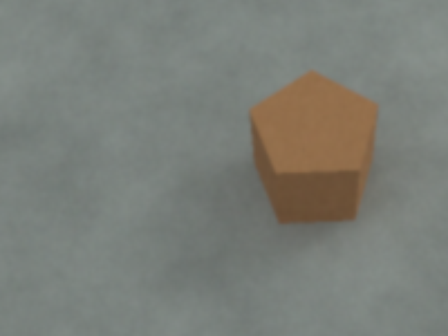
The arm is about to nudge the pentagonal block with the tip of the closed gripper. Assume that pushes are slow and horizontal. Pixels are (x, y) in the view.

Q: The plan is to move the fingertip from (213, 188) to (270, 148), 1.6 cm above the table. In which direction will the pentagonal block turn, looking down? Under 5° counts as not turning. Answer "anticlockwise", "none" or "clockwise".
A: clockwise
